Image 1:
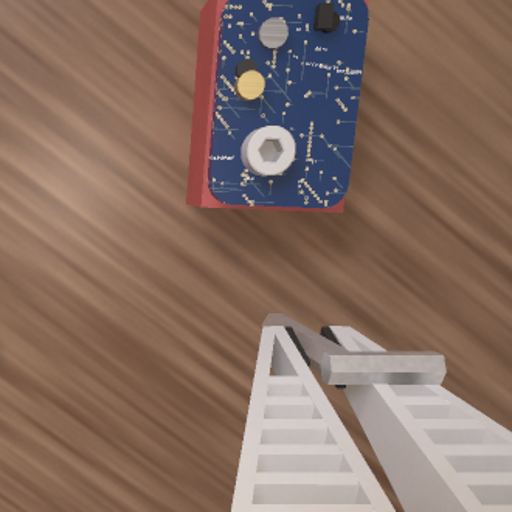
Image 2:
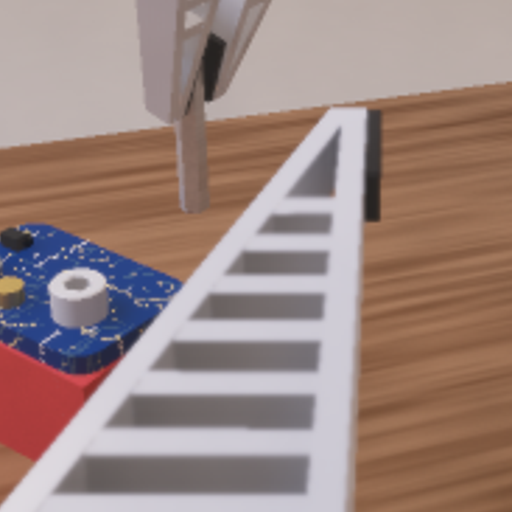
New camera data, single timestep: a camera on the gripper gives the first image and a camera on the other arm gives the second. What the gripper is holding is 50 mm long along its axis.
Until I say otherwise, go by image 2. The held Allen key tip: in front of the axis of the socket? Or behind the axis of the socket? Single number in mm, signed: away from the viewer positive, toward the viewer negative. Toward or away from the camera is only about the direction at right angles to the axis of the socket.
-32

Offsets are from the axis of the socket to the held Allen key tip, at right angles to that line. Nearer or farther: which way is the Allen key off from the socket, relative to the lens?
Nearer

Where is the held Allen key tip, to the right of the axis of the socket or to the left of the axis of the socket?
right

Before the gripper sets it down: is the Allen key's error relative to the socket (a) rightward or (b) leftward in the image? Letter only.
a
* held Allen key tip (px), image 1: (274, 324)
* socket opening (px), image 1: (271, 150)
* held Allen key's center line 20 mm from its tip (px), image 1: (298, 339)
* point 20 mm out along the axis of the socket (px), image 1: (293, 147)
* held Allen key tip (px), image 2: (195, 208)
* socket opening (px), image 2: (77, 282)
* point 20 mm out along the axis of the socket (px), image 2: (71, 207)
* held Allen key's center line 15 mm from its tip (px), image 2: (191, 142)
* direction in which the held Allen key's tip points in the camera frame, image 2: [-0.01, 0.90, 0.45]
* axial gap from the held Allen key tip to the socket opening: 36 mm
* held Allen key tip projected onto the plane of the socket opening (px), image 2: (199, 352)
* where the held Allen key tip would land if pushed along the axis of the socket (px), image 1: (241, 301)

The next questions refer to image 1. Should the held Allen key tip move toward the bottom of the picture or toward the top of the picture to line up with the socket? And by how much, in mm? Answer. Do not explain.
41 mm up

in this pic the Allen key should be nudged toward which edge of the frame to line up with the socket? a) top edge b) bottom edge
a

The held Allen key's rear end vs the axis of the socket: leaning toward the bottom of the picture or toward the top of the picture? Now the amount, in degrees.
1 degree up
